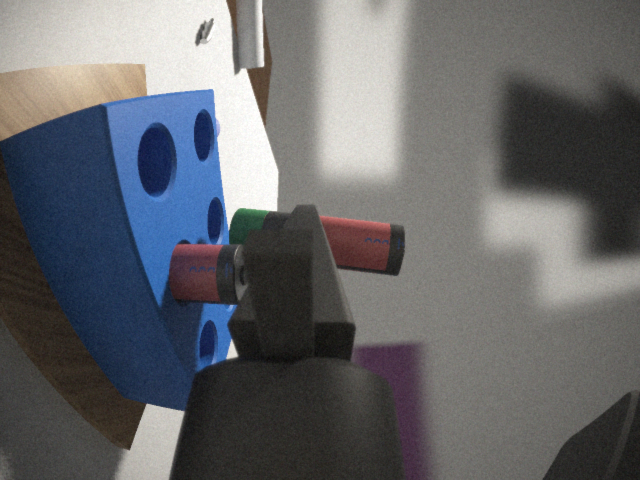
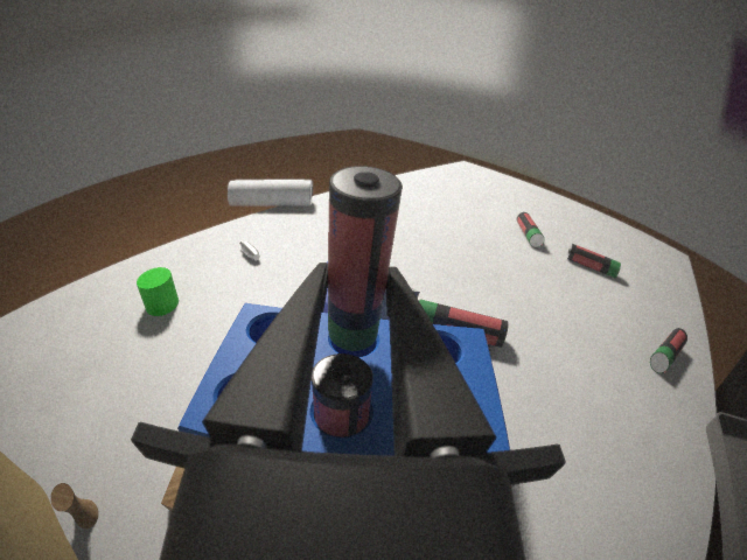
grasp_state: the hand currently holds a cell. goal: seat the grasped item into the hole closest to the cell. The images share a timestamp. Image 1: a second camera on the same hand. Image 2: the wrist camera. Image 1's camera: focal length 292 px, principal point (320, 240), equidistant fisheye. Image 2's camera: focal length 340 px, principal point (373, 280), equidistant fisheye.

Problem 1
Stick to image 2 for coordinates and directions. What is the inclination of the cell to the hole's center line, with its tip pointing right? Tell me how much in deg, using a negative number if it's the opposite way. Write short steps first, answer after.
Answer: Tip at (353, 330)
50 mm back along its center line: (361, 236)
If it were straight, that would be at (359, 222)
The difference has a component of 2.7 px right
At about 3.03 px/mm, that's 2.7 / 3.03 = 0.9 mm
Its rear end leans asin(0.9 / 50) = 1° that way, so its tip points left
So: -1

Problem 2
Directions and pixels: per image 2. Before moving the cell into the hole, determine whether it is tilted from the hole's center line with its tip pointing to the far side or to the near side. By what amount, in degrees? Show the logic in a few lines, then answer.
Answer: If it were straight, the cell would be seen about 47° from end-on
It's seen about 37° from end-on
Its rear end leans 47 - 37 = 10° to the near side, so its tip points to the far side
So: 10 degrees to the far side

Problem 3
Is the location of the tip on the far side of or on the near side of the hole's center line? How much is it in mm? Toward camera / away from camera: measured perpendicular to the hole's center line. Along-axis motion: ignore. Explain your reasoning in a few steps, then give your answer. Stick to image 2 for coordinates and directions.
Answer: Image 2: tip at (353, 330), hole at (354, 338)
Image 1: tip at (238, 231), hole at (216, 222)
Let g be the gap along the axis, d the offset away from image 2's camera, and s the offset to the right in image 2
s ≈ -0.6 mm
In image 2 it looks 3.3 mm out along the axis: 0.72 g + 0.7 d = 3.3
In image 1 it looks 9.8 mm out along the axis: 0.94 g + 0.29 d + 0.17 s = 9.8
Solving: g = 13.3 mm, d = -9.0 mm
So: 9.0 mm to the near side
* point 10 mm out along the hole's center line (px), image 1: (236, 222)
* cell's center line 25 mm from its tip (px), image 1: (292, 237)
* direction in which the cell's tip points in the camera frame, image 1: [-0.99, -0.12, 0.12]
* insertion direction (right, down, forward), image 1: [-1.00, 0.00, -0.01]
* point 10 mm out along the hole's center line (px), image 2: (354, 322)
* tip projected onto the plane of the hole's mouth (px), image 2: (351, 352)
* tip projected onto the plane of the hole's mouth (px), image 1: (210, 231)

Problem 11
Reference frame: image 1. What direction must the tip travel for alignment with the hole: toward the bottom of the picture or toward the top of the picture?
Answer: up

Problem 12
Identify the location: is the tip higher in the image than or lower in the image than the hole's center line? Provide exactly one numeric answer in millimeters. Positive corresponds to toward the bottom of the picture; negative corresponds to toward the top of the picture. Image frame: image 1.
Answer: 4.2

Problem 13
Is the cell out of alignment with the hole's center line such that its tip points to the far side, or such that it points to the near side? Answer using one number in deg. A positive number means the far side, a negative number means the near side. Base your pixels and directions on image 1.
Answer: 8

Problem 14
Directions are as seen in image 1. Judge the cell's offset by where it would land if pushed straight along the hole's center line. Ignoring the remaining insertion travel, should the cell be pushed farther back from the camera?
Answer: Yes.
